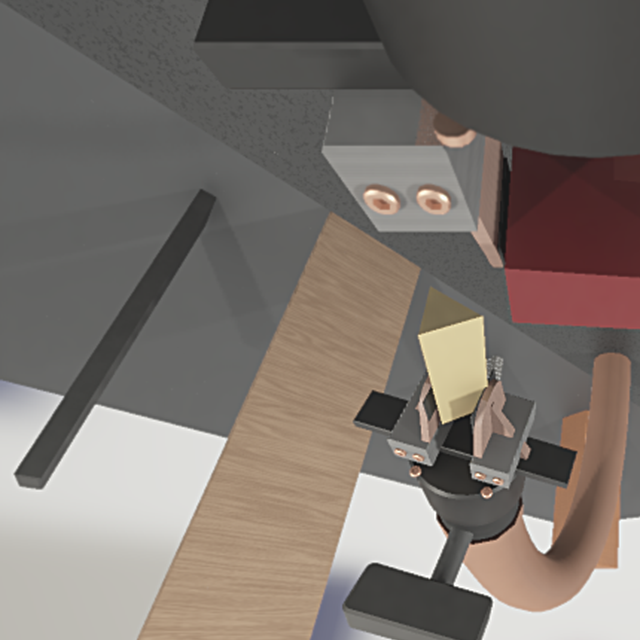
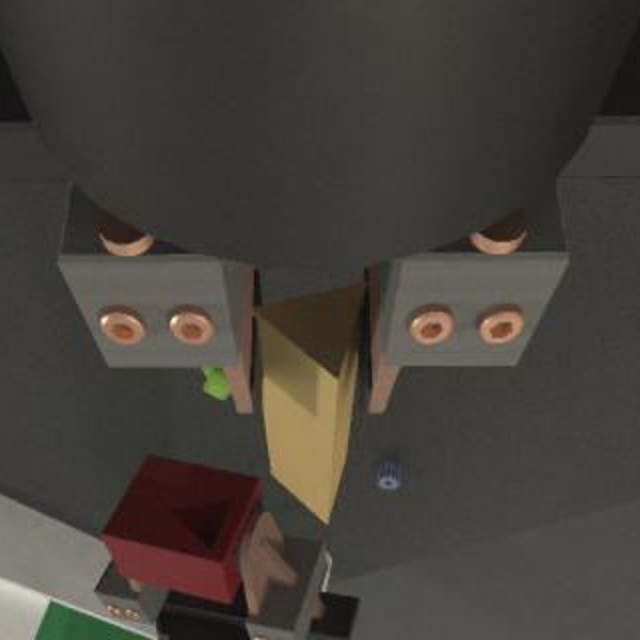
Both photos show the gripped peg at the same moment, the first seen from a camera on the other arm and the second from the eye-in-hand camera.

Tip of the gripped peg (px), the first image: (444, 311)
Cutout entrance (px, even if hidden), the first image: (556, 276)
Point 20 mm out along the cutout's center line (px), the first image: (554, 314)
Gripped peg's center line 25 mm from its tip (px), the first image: (452, 360)
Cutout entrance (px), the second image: (204, 518)
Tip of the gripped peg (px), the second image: (315, 484)
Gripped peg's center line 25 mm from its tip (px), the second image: (316, 428)
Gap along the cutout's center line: 2.38 cm
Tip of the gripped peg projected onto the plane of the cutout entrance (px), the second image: (314, 541)
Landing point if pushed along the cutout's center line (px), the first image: (422, 265)

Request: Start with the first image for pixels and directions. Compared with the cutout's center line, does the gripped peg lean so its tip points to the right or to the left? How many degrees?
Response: 7.1 deg right

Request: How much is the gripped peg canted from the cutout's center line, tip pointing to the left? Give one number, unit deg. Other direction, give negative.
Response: -7.1

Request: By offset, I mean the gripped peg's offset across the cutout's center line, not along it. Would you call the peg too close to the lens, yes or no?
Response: No

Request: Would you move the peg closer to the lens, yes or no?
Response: Yes

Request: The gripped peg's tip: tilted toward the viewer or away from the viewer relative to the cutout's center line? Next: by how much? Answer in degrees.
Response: 12.9 deg away

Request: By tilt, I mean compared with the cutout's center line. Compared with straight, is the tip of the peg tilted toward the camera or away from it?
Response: The tip is tilted 12.9° away from the camera.

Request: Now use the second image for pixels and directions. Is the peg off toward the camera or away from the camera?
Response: toward the camera

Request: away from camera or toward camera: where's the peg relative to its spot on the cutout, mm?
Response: toward camera, 12.9 mm
